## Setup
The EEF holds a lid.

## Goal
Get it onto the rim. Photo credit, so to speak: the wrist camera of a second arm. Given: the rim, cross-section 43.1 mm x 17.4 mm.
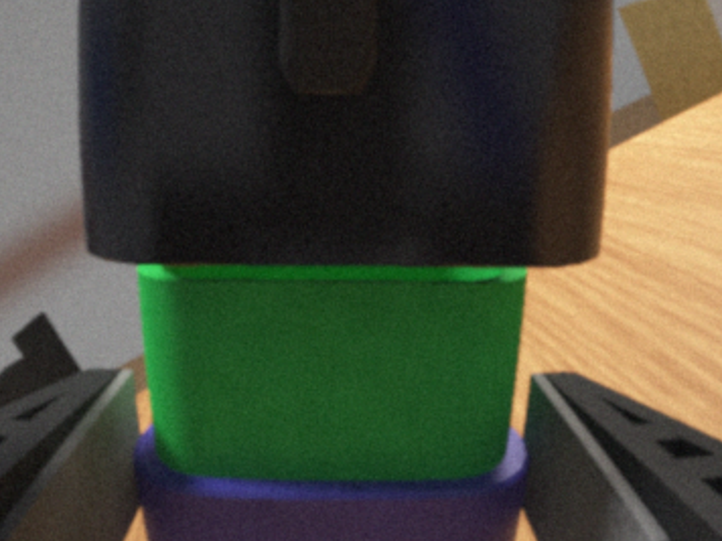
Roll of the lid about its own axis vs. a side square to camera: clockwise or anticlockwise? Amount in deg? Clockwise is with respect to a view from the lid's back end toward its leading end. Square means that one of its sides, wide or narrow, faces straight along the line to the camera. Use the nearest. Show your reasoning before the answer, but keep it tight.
Across its leading end, its midline runs from [96, 240] to [588, 244]
Square to the camera, that would run from [98, 239] to [589, 245]
So it's rolled about 1° anticlockwise
Final answer: Anticlockwise, 1 degree

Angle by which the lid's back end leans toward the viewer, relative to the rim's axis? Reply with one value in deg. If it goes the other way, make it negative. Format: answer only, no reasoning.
0

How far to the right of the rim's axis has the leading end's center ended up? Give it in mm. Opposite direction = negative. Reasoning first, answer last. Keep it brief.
Leading end at [344, 239], rim at [332, 261]
Gap along the axis ≈ 4.6 mm
Pushed straight on, it lands at [343, 287]
Its miss has a component of 11.1 px to the right
Scale that way ≈ 9.83 px/mm
Offset = 11.1 / 9.83 = 1.1 mm
Final answer: +1.1

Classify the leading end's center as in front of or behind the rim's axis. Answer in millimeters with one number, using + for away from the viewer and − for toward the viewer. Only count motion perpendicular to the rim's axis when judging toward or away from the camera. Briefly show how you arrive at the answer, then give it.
Leading end at [344, 239], rim at [332, 261]
Gap along the axis ≈ 4.6 mm
Pushed straight on, it lands at [343, 287]
Its miss has a component of 25.3 px toward the viewer
Scale that way ≈ 2.4 px/mm
Offset = 25.3 / 2.4 = 10.5 mm
Final answer: -10.5

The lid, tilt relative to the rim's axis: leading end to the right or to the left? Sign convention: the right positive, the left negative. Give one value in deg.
0
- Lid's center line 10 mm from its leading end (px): [345, 130]
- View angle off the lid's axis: 79 degrees
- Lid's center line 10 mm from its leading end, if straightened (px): [345, 130]
